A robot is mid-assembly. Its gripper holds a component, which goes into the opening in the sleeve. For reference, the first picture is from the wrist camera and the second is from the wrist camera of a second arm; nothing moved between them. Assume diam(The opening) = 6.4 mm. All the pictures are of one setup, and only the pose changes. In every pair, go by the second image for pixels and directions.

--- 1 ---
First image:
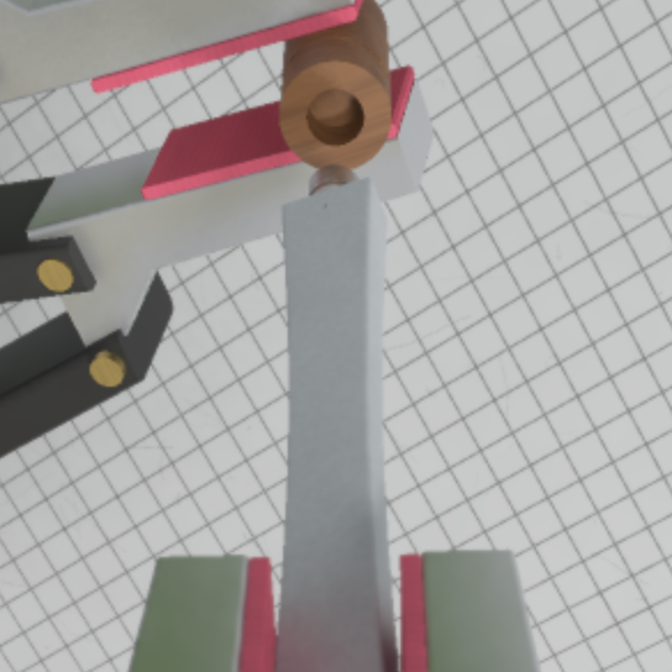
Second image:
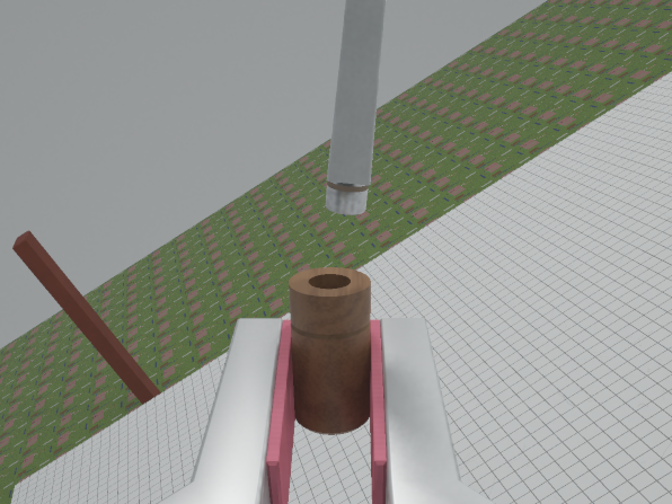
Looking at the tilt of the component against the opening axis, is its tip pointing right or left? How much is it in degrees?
Left, 6 degrees
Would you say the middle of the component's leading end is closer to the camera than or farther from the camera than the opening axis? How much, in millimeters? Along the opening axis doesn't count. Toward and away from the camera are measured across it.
Closer, 1 mm
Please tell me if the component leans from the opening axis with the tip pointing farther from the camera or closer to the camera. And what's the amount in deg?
Farther, 2 degrees
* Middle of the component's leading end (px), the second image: (345, 208)
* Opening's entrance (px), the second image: (329, 281)
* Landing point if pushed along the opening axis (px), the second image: (346, 283)

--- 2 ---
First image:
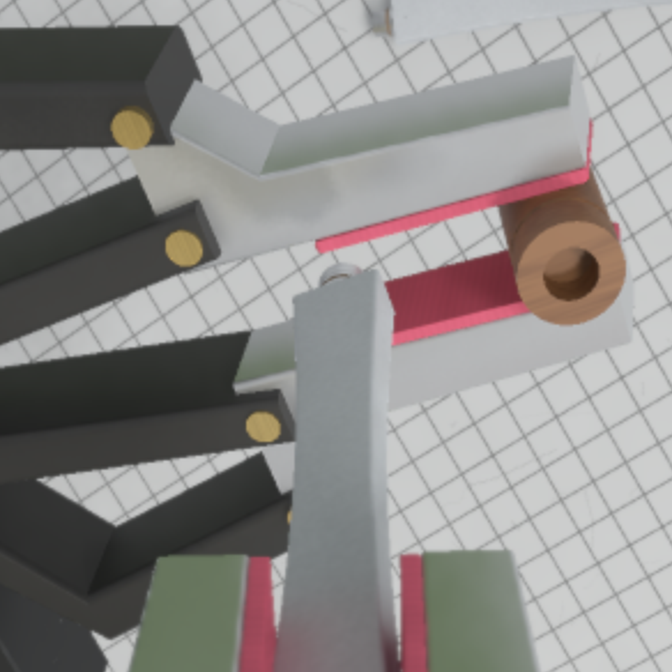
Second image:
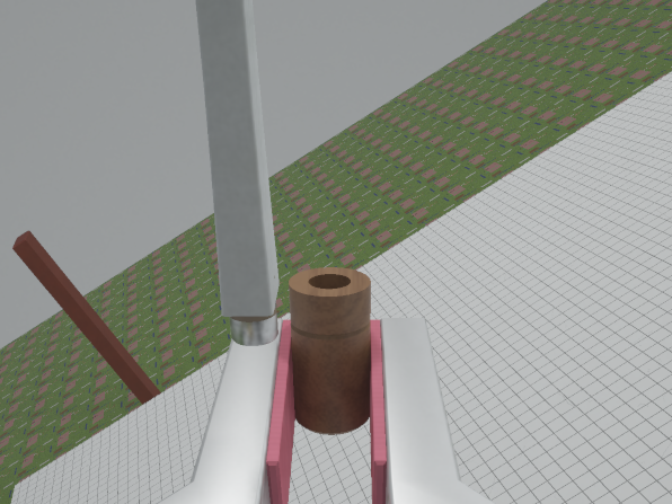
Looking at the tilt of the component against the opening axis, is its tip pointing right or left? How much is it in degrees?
Right, 1 degree
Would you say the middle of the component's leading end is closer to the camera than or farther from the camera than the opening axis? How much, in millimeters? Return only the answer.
Closer, 24 mm
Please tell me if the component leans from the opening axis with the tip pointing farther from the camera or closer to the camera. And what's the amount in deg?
Farther, 2 degrees
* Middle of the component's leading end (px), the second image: (254, 336)
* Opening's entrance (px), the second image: (329, 281)
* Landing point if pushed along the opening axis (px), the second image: (256, 351)

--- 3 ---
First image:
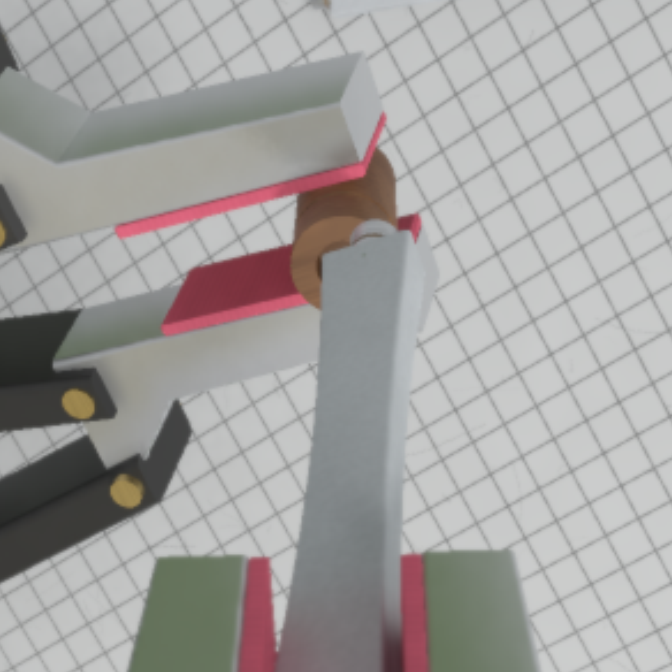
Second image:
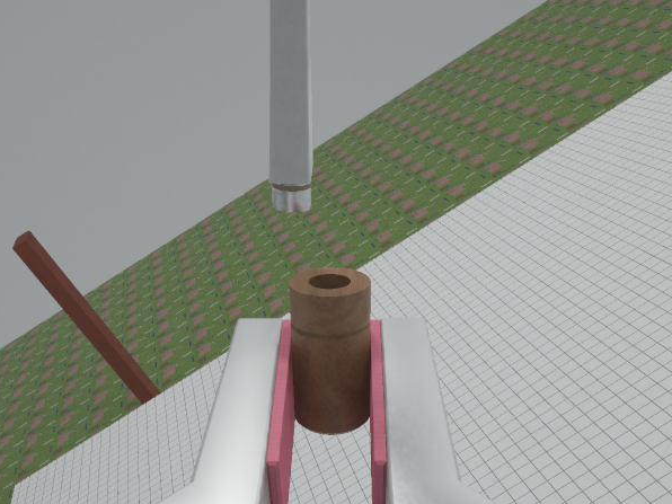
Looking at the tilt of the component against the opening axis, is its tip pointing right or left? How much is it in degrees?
Left, 2 degrees
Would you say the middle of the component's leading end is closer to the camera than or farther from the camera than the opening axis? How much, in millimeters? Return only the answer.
Farther, 6 mm
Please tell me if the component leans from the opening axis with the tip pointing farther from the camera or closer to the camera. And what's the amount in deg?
Farther, 3 degrees
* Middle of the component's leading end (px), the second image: (291, 206)
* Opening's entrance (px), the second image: (329, 281)
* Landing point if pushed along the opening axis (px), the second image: (294, 267)

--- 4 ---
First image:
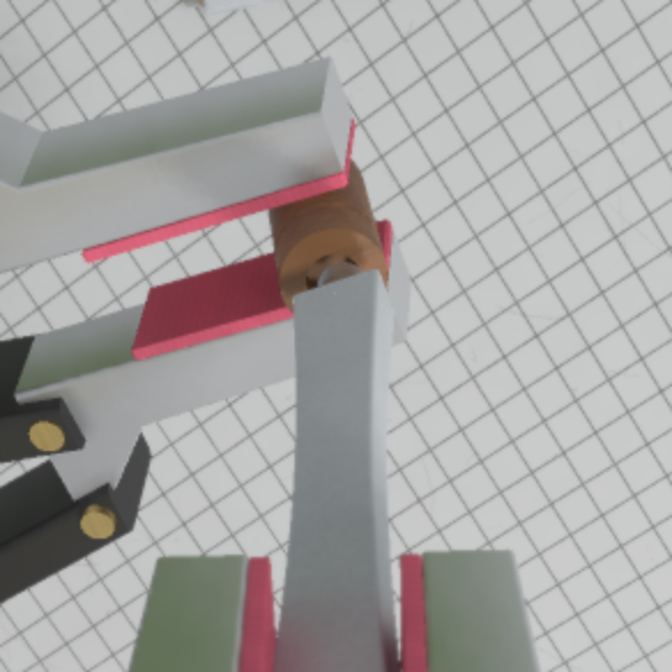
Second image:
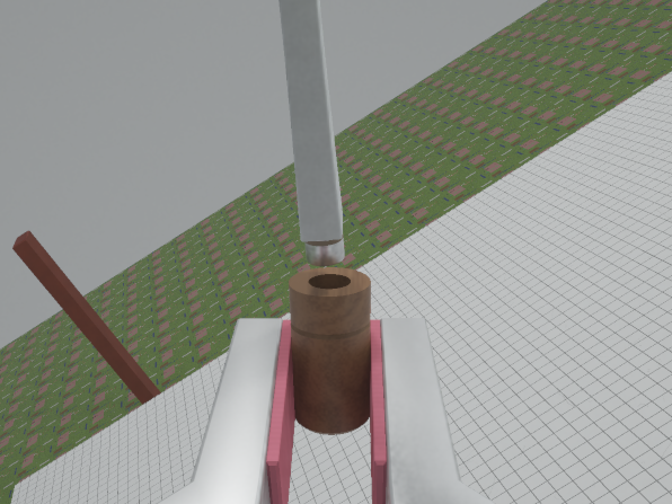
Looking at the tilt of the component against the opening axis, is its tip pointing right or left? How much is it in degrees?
Right, 4 degrees
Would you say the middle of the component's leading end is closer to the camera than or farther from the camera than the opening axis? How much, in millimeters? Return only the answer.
Farther, 1 mm
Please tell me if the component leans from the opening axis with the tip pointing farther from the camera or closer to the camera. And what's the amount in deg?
Farther, 5 degrees
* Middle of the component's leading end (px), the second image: (325, 258)
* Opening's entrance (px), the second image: (329, 281)
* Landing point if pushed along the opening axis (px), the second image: (326, 278)

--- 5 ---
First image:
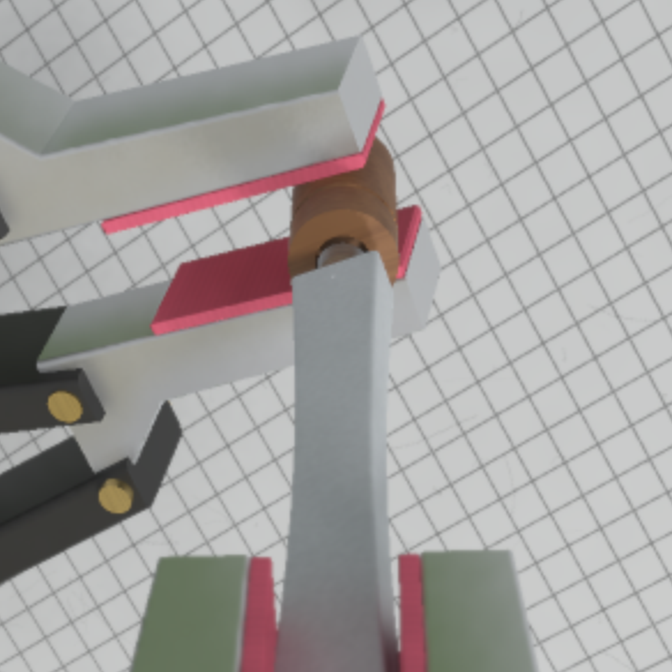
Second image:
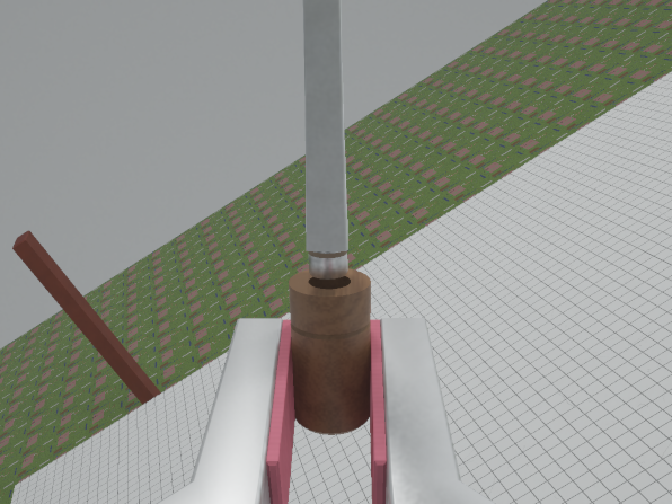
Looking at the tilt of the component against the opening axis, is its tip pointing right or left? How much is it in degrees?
0 degrees
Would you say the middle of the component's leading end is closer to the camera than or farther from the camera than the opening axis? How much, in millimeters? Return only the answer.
0 mm
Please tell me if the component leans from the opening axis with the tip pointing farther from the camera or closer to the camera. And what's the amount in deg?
0 degrees
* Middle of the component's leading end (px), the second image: (328, 272)
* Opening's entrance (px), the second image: (329, 281)
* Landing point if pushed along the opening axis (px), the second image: (328, 281)
